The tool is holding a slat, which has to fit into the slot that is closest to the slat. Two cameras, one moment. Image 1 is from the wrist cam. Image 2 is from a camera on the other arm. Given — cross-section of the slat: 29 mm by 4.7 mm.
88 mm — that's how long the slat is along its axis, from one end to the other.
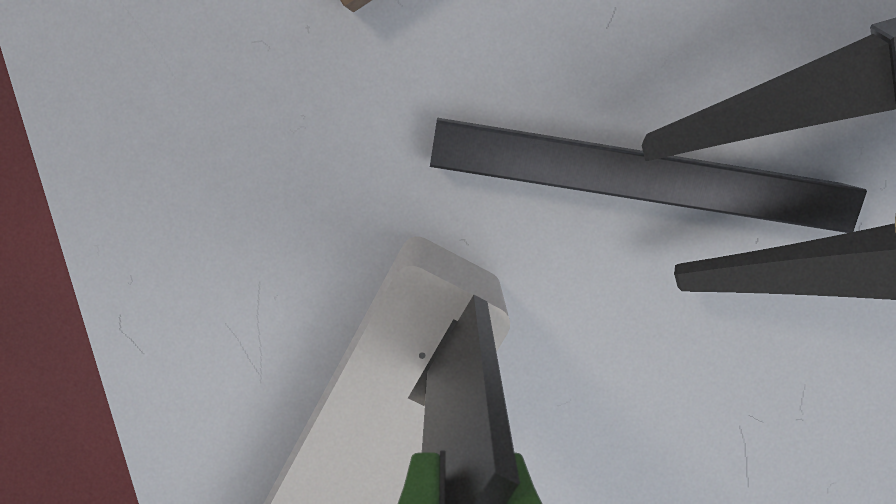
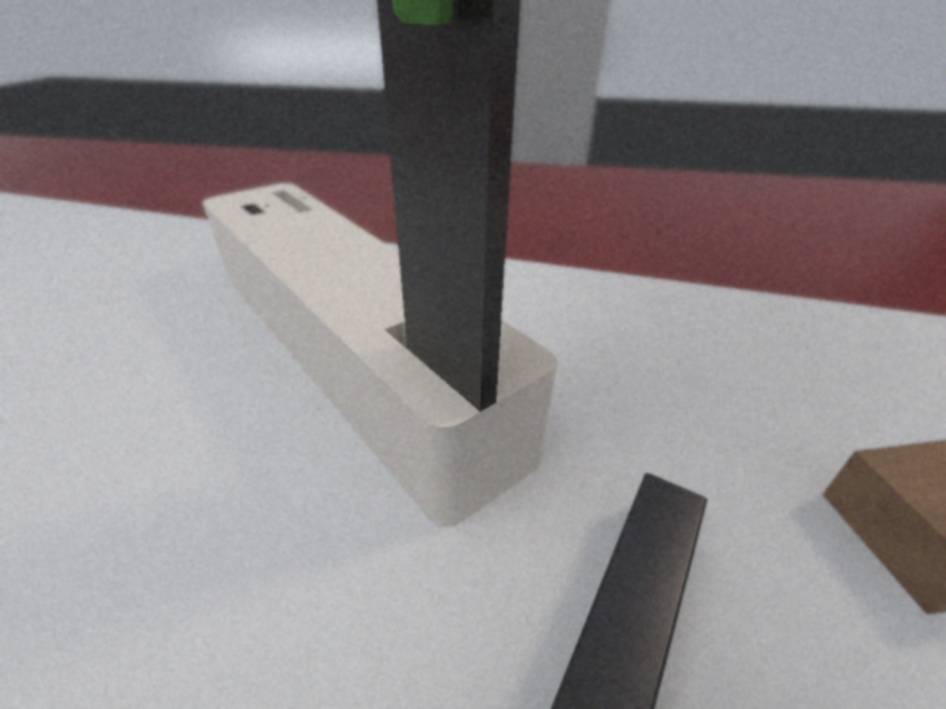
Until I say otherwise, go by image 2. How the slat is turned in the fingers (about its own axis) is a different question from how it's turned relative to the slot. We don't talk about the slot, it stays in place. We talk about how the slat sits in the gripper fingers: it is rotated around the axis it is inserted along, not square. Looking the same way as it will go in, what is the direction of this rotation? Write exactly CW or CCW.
CW
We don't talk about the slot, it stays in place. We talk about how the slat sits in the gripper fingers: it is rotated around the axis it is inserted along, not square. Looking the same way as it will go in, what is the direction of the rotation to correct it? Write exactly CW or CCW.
CCW
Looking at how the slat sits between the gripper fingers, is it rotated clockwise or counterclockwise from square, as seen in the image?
Clockwise
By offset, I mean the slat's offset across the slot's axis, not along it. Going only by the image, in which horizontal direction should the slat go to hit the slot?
Leftward
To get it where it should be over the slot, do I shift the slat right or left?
left
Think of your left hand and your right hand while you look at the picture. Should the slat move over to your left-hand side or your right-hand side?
It should move over to the left-hand side.
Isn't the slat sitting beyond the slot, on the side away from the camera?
No
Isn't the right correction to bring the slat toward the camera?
No
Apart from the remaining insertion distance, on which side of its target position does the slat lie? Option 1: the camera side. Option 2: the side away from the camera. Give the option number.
1
